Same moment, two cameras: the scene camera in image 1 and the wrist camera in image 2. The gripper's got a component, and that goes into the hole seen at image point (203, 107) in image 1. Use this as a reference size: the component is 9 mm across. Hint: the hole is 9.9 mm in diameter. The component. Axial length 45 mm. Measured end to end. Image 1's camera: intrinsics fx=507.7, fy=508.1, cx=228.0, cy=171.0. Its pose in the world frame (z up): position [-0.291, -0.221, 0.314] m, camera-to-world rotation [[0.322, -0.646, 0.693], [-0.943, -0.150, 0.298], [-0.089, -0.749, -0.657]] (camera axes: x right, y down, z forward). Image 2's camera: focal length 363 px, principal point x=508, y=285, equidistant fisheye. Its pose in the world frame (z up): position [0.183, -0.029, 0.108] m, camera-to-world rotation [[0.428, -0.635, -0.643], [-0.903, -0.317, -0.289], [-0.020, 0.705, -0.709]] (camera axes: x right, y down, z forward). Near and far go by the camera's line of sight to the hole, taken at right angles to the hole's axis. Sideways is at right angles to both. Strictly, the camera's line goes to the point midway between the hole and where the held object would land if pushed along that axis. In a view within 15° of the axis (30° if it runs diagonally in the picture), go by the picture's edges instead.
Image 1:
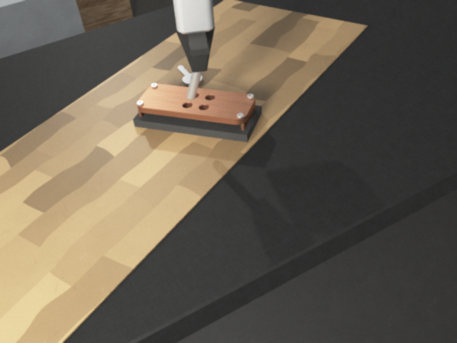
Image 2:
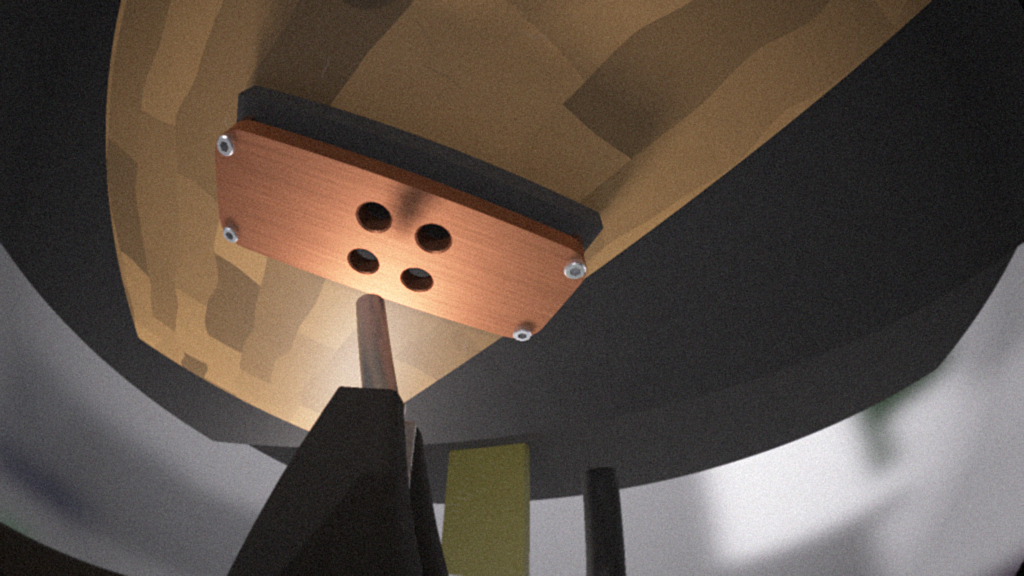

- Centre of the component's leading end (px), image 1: x=190, y=98
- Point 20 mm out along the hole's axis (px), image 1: x=201, y=90
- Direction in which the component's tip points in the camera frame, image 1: [-0.25, 0.75, 0.62]
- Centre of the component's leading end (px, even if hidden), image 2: x=370, y=301
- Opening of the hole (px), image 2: x=416, y=280
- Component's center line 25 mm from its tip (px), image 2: x=377, y=370
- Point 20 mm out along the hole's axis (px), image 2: x=403, y=329
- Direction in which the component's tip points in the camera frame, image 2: [-0.32, -0.67, 0.66]
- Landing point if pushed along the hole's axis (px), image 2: x=379, y=275
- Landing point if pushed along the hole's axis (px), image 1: x=192, y=107
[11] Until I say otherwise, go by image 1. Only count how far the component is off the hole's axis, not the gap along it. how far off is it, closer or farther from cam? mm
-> farther, 2.2 mm
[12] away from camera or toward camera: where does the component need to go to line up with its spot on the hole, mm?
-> toward camera, 2.2 mm
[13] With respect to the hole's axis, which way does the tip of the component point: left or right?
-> Left
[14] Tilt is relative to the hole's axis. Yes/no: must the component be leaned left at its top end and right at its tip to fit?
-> yes
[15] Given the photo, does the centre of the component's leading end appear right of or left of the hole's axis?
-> Left
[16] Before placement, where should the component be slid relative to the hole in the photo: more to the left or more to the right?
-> It should be slid more to the right.
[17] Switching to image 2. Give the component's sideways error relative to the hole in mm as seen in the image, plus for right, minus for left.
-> -11.8 mm
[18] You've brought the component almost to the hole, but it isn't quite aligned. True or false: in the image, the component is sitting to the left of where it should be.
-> True
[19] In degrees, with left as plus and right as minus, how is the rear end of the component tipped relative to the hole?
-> -18.2°
